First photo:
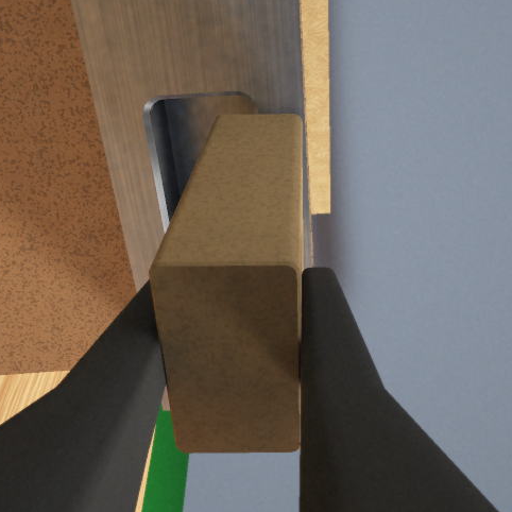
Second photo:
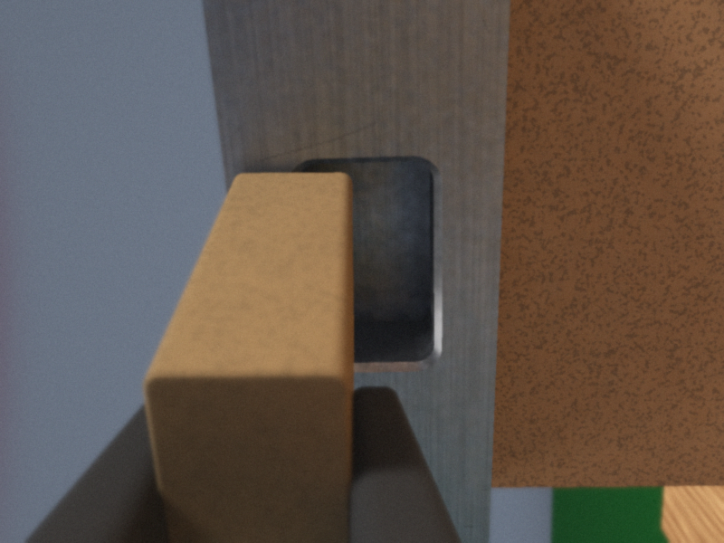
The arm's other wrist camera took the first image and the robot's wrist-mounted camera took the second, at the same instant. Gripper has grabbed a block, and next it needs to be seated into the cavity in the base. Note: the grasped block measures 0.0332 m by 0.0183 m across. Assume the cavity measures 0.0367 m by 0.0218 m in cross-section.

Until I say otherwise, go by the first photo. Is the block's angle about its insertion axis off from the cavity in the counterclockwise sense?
No.
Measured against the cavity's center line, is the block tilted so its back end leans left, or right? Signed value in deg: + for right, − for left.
-3
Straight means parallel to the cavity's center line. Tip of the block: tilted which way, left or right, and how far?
3° to the right
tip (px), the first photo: (261, 184)
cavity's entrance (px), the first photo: (209, 178)
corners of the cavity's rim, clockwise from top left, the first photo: (146, 102), (250, 95), (264, 244), (173, 250)
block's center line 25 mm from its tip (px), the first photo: (251, 245)
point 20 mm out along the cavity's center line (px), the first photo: (197, 223)
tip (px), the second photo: (297, 269)
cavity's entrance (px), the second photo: (368, 272)
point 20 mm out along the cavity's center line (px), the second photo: (364, 333)
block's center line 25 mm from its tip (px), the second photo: (283, 351)
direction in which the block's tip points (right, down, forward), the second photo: [-0.01, -0.44, 0.90]
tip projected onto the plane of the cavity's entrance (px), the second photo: (298, 265)
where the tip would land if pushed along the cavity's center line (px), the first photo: (261, 181)
